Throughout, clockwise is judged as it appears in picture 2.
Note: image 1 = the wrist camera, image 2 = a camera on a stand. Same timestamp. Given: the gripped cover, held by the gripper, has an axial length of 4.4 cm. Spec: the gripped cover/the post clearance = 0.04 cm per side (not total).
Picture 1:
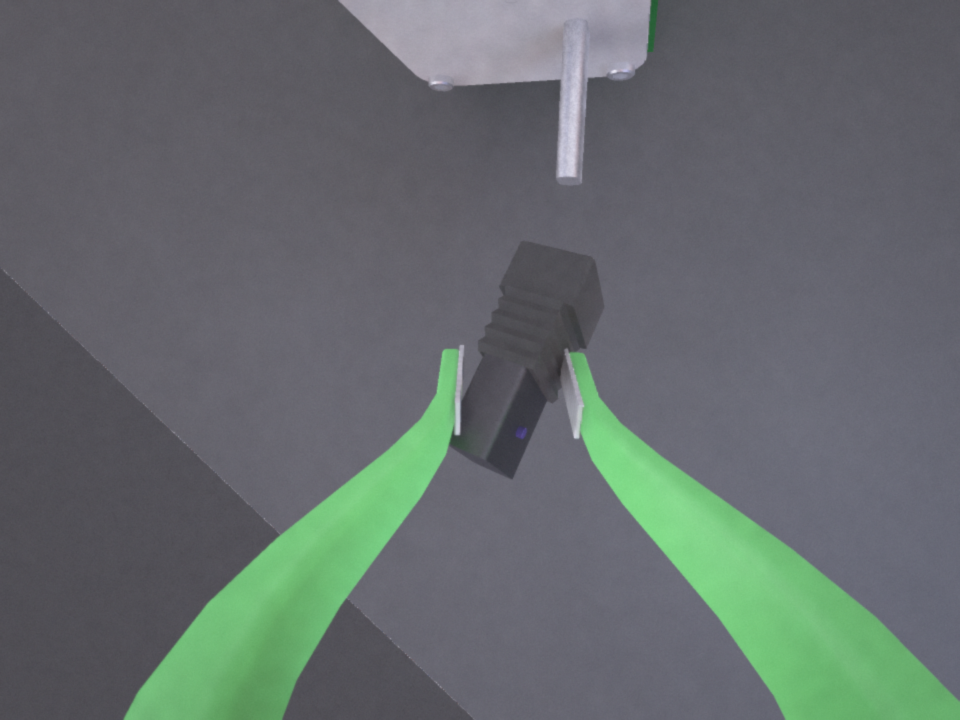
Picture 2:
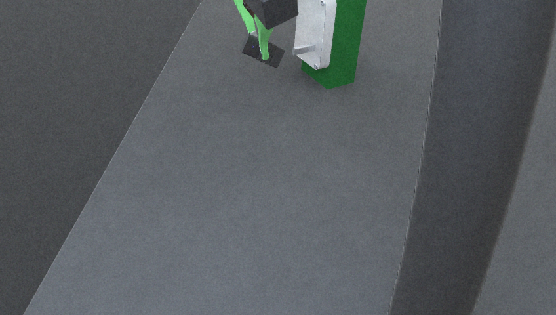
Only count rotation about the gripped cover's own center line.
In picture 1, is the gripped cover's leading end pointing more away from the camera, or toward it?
Away
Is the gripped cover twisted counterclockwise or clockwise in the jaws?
Counterclockwise
